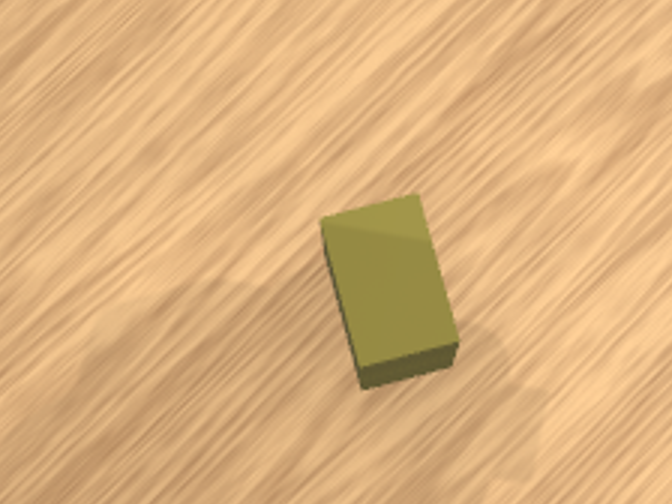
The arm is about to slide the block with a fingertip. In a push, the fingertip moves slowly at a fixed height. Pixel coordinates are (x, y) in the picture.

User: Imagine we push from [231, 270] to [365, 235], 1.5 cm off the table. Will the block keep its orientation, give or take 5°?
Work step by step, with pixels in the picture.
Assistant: In the picture, it goes mostly right.
The center of mass is at [388, 296].
The push's line passes above the center of mass.
Pushing right, above the center of mass, turns it clockwise.
Answer: No
